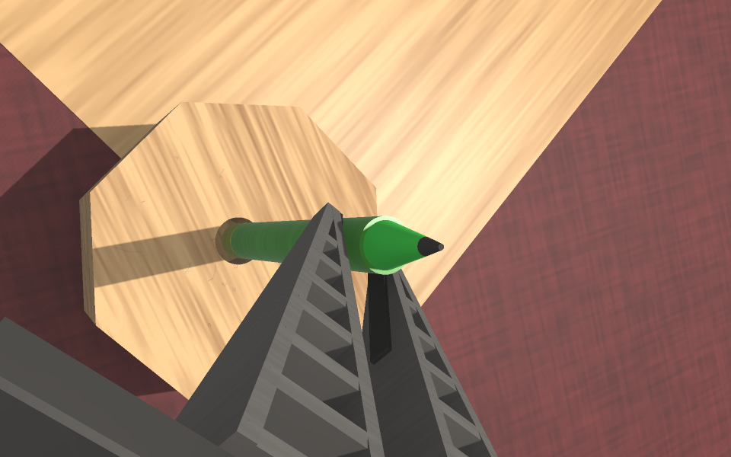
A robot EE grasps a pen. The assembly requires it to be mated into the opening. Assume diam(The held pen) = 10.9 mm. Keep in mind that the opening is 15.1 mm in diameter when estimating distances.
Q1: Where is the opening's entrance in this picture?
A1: [238, 240]
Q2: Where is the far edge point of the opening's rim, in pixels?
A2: [261, 241]
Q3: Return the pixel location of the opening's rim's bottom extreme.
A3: [238, 264]
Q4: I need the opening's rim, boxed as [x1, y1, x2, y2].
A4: [215, 217, 261, 264]
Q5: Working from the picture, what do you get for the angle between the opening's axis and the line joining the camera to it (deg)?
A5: 16°
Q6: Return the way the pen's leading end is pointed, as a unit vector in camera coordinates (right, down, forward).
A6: [-0.44, 0.01, 0.90]
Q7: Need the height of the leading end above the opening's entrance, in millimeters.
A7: 3 mm
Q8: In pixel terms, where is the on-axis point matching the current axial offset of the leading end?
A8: [241, 240]
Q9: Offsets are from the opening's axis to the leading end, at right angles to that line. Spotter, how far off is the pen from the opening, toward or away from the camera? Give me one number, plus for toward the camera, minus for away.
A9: +1 mm
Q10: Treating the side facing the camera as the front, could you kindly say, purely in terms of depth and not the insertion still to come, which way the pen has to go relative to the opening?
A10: Toward the back
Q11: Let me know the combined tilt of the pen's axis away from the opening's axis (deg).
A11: 0°
